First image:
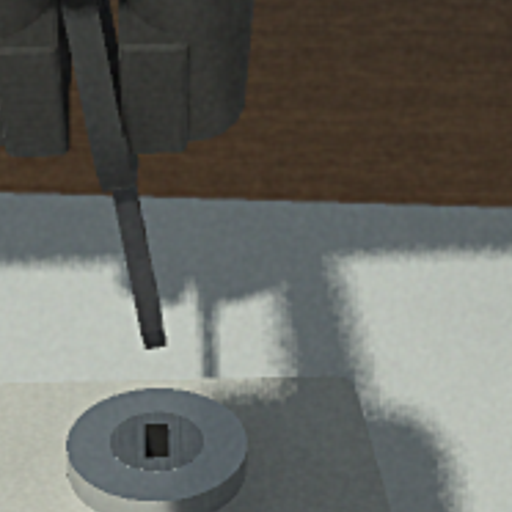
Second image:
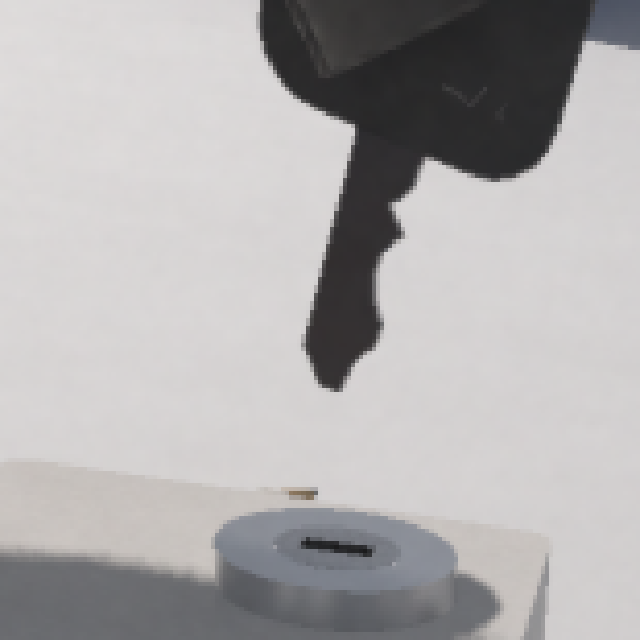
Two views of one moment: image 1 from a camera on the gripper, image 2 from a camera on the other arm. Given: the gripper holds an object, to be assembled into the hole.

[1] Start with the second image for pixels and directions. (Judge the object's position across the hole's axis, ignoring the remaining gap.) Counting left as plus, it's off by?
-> 1 mm
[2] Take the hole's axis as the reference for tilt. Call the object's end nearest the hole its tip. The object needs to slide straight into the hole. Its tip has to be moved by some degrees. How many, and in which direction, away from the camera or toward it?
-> 7 degrees, away from the camera.
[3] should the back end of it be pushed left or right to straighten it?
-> left
